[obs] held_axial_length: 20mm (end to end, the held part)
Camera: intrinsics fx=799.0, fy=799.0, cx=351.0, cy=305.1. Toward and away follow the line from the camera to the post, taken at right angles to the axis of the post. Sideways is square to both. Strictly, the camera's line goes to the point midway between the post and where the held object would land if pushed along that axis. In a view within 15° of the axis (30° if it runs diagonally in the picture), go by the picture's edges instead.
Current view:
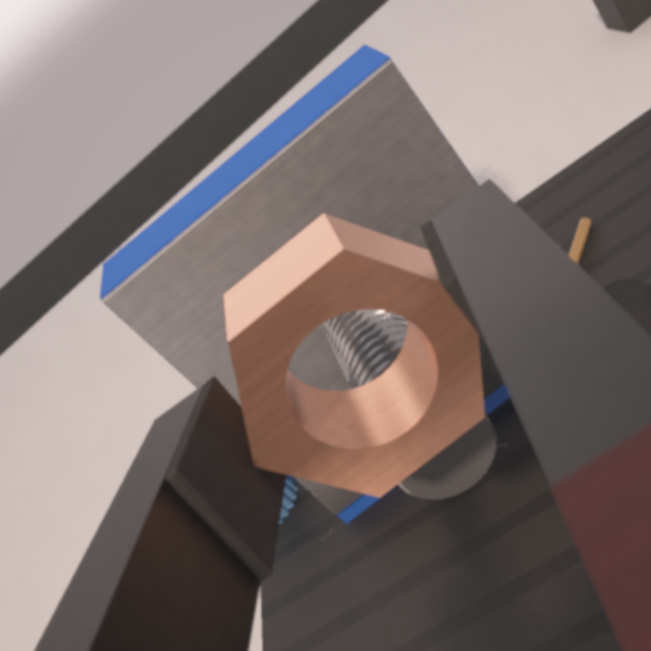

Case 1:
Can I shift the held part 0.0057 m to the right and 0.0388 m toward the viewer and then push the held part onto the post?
No. That move goes the wrong way. Tilt the held part's rear end 5° away from the viewer, pivoting on its leading end. Move the held part 0.0057 m to the right and 0.0388 m away from the viewer. Then push it straight on.

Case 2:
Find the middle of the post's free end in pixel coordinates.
(445, 455)

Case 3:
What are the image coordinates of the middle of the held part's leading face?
(341, 330)

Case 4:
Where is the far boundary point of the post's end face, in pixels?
(464, 490)

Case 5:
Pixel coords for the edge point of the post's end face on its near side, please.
(425, 418)

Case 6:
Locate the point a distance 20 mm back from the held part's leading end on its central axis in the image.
(362, 380)

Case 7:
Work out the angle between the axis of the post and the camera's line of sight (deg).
41°

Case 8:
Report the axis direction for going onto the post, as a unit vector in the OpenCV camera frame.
[-0.24, -0.41, 0.88]

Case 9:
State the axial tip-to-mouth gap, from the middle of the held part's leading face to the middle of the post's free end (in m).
0.0019 m

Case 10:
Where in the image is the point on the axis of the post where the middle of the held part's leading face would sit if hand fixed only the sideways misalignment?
(448, 461)

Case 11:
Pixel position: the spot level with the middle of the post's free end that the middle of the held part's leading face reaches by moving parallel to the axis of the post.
(339, 326)
